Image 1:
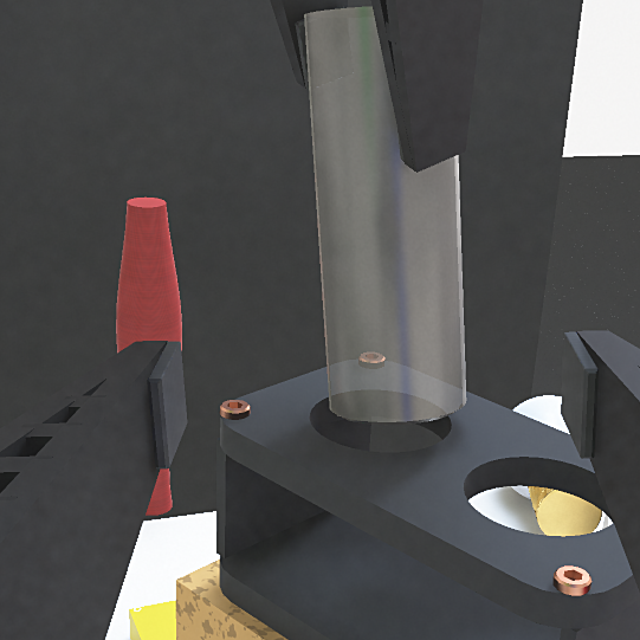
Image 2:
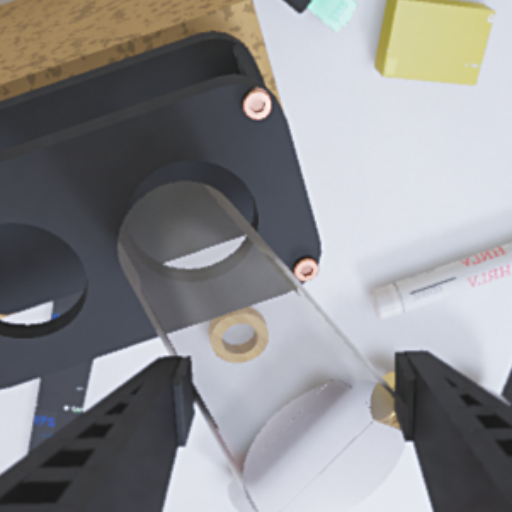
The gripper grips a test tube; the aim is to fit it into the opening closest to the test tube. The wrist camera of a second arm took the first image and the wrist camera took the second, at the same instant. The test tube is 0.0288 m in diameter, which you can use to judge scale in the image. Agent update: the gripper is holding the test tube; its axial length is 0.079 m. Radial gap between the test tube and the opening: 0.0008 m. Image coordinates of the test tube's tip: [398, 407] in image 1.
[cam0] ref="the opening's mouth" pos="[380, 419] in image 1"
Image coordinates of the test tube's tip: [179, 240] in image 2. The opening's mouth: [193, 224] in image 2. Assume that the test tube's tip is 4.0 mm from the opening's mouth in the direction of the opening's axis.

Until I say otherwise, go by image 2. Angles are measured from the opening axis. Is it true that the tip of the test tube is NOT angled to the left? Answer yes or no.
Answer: no
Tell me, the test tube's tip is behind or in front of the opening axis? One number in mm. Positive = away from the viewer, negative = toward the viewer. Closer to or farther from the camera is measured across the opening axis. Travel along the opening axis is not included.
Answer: 1.3
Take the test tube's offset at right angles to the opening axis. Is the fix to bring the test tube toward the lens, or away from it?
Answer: Toward the lens, 1.3 mm.
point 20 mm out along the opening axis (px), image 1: [386, 332]
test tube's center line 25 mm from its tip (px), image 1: [392, 289]
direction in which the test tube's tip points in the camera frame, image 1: [0.05, 0.97, 0.26]
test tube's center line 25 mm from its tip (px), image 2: [215, 292]
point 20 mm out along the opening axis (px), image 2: [203, 266]
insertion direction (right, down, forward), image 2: [-0.21, -0.61, 0.77]
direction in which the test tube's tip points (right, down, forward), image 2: [-0.41, -0.56, 0.72]
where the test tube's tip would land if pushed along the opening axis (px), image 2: [178, 232]
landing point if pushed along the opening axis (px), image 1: [396, 424]
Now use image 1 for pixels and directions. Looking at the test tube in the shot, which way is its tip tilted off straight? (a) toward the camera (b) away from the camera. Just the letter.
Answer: a
